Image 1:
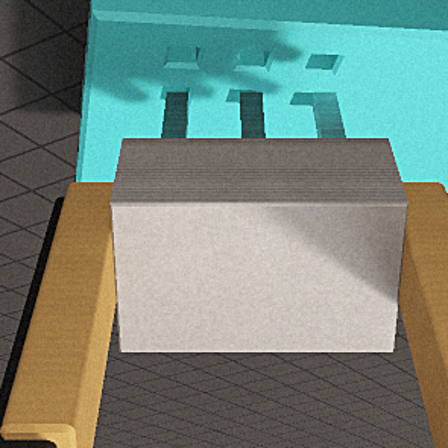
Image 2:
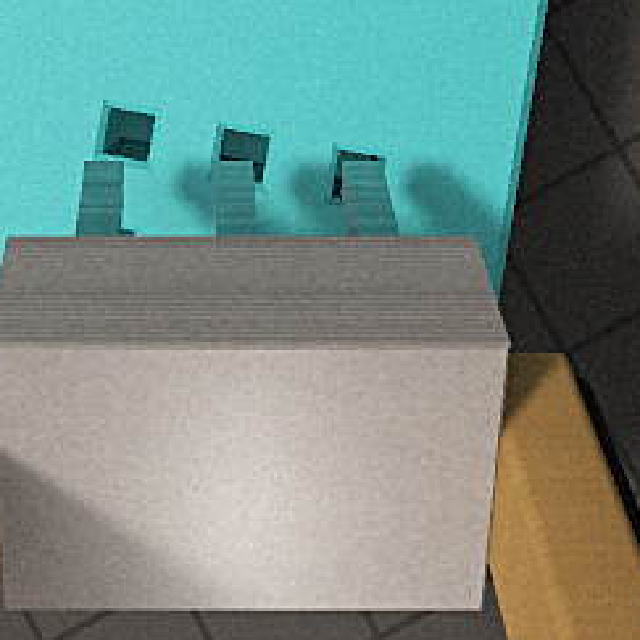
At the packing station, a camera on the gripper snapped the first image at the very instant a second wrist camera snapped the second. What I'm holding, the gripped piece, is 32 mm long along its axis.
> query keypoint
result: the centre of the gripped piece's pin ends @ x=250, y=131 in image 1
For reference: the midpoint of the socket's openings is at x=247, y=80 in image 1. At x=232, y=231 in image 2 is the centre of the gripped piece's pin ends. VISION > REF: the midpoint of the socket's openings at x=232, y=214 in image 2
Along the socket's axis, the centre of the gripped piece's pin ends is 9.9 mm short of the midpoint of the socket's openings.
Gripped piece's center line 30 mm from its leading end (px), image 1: x=257, y=269
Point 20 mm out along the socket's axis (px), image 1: x=257, y=189
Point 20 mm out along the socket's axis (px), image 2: x=226, y=249
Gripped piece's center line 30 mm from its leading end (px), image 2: x=243, y=463
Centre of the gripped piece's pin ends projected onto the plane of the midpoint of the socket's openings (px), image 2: x=235, y=215
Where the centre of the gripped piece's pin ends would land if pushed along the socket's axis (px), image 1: x=246, y=80
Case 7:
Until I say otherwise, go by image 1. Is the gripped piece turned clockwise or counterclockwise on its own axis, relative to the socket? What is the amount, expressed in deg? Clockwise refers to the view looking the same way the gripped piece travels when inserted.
Counterclockwise, 9°
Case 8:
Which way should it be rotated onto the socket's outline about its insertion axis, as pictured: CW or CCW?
CW
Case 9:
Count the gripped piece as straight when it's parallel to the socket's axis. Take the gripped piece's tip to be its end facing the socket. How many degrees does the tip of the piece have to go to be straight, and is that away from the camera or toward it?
25°, toward the camera
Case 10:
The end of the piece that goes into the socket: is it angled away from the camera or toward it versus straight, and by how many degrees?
Away from the camera, 25°
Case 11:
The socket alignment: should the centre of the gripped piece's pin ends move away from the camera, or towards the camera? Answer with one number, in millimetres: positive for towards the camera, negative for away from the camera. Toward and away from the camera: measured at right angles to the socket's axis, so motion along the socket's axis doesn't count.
-0.1
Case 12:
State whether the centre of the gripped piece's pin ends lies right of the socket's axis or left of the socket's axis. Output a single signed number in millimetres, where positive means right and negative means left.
-0.3
